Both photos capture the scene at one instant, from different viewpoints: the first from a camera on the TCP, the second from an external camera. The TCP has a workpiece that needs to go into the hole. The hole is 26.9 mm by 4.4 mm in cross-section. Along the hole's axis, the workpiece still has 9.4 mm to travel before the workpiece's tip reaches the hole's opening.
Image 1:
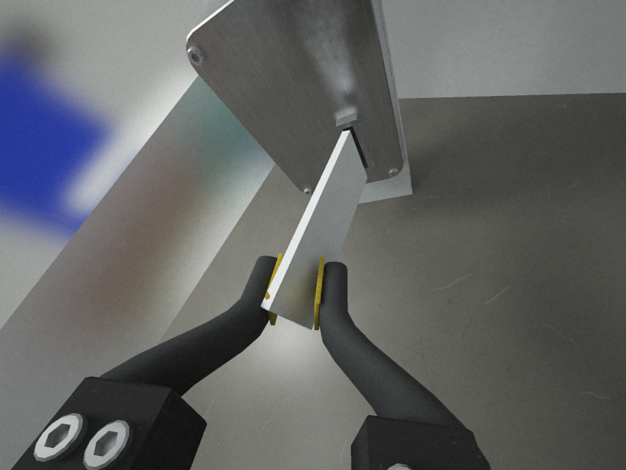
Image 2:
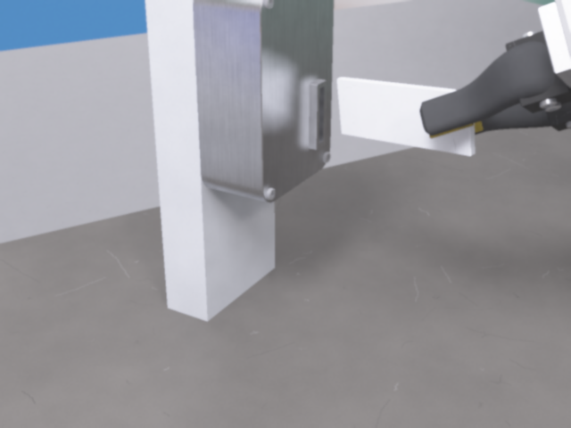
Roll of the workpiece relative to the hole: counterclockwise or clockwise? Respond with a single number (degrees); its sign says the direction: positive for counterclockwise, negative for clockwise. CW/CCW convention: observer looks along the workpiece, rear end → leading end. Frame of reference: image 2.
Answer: 1

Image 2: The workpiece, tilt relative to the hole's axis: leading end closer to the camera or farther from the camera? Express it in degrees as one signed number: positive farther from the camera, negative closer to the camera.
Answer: 17

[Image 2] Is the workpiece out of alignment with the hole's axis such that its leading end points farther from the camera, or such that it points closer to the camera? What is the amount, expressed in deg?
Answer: 17° farther

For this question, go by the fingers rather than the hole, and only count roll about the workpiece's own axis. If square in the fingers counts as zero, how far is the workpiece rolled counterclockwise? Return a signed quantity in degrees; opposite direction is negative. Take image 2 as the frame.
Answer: 25
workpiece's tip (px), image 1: (356, 156)
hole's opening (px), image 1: (356, 150)
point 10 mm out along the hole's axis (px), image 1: (356, 167)
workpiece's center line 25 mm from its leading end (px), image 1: (337, 203)
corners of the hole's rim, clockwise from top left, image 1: (342, 129), (352, 126), (368, 167), (360, 169)
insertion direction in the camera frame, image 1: [0.09, -0.91, 0.41]
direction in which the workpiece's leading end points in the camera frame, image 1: [0.37, -0.85, 0.38]
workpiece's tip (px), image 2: (341, 105)
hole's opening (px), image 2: (321, 115)
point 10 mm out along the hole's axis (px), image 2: (340, 118)
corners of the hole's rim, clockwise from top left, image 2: (319, 88), (324, 86), (323, 141), (318, 144)
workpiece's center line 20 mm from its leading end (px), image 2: (374, 110)
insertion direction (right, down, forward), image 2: [-0.86, -0.22, 0.46]
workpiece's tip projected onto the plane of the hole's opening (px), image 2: (323, 102)
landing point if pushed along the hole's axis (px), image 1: (356, 140)
